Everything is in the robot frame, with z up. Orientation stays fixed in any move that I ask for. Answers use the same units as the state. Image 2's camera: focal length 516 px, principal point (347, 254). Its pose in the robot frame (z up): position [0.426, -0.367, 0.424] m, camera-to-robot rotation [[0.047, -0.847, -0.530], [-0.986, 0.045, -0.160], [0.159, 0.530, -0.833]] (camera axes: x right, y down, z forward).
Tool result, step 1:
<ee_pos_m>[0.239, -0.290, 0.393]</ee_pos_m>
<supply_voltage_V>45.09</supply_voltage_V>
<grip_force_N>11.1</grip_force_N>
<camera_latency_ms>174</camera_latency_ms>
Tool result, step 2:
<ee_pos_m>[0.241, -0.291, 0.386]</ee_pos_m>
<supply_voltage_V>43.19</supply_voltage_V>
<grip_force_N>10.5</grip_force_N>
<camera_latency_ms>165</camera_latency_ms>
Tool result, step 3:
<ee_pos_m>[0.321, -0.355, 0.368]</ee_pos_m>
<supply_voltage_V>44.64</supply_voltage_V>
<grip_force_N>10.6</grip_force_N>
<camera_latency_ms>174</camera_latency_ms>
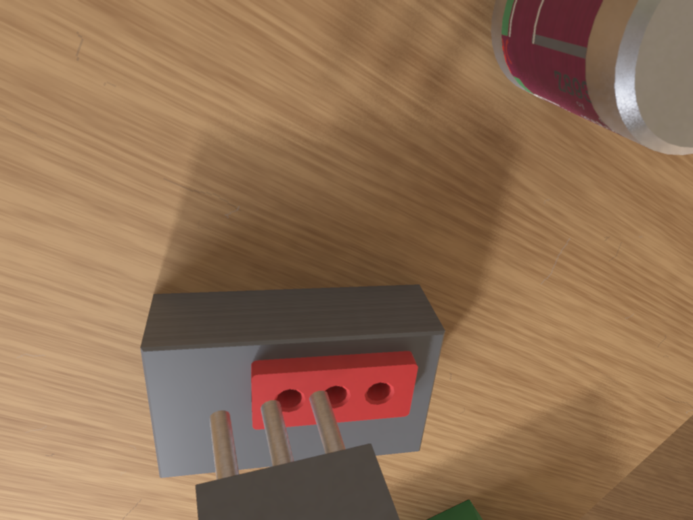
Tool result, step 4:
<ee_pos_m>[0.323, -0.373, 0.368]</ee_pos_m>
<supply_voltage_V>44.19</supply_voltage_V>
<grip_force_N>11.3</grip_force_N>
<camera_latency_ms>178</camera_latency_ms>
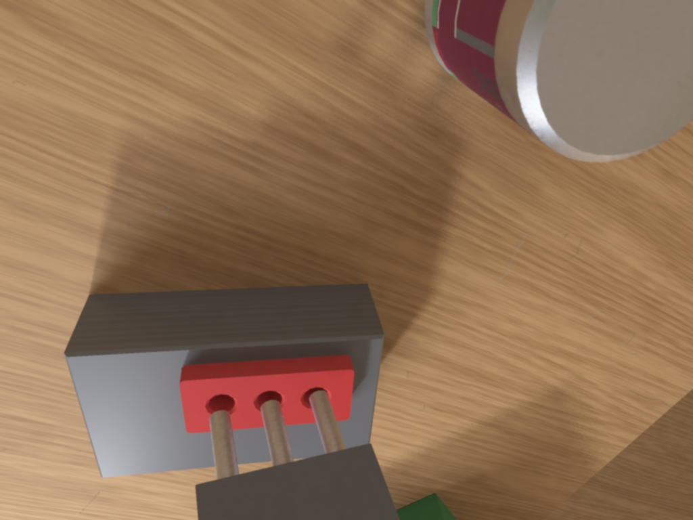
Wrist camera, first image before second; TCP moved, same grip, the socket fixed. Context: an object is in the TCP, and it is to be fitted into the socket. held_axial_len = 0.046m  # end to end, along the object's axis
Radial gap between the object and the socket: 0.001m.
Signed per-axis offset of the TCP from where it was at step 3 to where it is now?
[0.002, -0.018, 0.000]
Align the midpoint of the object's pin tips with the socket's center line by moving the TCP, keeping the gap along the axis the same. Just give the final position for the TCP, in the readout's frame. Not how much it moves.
[0.318, -0.373, 0.368]
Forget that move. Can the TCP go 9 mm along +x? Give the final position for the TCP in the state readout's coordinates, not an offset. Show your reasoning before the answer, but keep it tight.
Now at [0.323, -0.373, 0.368]
Move by [0.009, 0.000, 0.000]
x: 0.323 + 0.009 = 0.332
y: -0.373 + 0.000 = -0.373
z: 0.368 + 0.000 = 0.368
Answer: [0.332, -0.373, 0.368]
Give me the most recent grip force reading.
11.3 N
